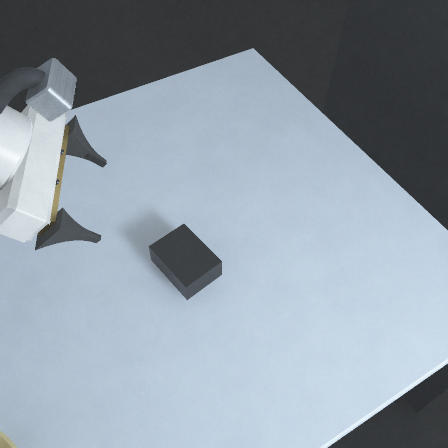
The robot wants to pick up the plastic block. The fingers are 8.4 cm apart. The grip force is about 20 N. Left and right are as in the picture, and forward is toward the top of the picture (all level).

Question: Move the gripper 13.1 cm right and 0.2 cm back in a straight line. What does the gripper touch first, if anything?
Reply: Nothing
